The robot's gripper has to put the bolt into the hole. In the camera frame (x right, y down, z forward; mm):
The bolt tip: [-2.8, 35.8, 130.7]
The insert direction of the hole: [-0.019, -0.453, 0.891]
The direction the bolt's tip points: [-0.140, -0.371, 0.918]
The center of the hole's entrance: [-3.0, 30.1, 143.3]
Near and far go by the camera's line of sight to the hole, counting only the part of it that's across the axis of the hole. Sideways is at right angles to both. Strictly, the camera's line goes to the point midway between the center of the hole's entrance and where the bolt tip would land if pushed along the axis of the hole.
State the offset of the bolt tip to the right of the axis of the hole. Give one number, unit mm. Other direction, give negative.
-0.1
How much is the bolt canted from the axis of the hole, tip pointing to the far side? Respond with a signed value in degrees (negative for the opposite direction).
+5
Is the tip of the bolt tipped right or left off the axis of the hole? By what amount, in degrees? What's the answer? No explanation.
Left, 7°
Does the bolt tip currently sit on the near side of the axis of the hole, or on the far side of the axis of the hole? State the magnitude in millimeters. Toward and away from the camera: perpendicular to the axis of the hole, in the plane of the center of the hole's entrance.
Near side, 0.7 mm
